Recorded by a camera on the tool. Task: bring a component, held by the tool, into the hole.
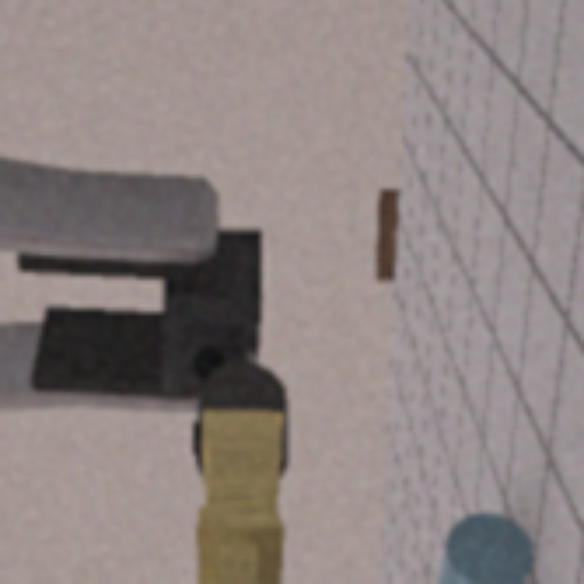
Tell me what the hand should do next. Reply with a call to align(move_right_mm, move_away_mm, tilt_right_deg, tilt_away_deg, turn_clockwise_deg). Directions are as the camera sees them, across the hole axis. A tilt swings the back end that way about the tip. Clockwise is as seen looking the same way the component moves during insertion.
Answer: align(-4.2, 0.0, 1, 3, 2)

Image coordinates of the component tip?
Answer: [244, 366]

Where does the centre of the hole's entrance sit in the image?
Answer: [209, 364]

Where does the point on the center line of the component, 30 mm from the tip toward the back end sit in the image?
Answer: [240, 547]

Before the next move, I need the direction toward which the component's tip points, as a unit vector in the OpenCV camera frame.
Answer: [0.01, -0.71, 0.70]

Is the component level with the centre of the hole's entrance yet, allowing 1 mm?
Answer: Yes

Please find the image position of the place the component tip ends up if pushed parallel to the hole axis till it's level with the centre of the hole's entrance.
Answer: [244, 364]

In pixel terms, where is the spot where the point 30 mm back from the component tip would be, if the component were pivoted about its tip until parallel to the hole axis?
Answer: [245, 555]
